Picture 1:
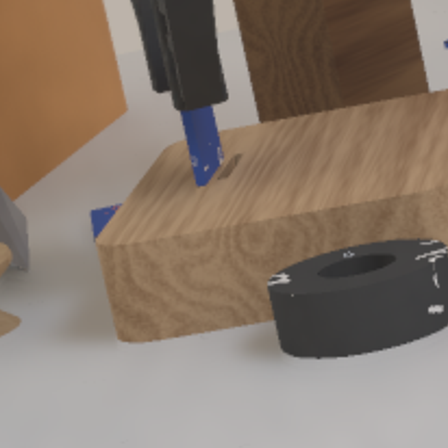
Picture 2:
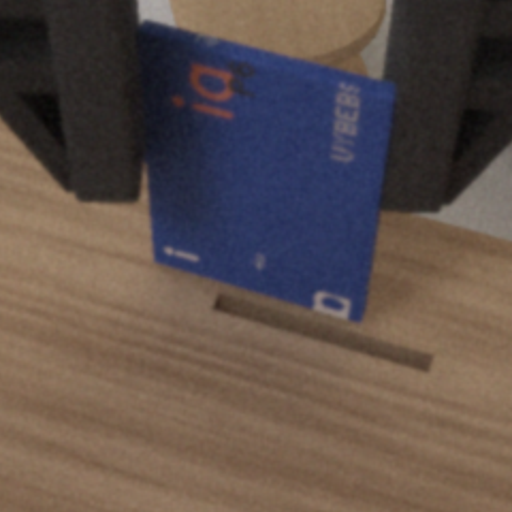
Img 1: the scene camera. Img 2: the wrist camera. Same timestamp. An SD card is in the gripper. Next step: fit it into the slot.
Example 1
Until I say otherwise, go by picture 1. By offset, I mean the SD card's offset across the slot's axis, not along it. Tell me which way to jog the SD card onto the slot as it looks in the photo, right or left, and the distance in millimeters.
Right, 4.4 millimeters

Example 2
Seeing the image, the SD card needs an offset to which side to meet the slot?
The right

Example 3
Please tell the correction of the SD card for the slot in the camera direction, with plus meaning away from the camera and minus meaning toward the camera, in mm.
+7.5 mm
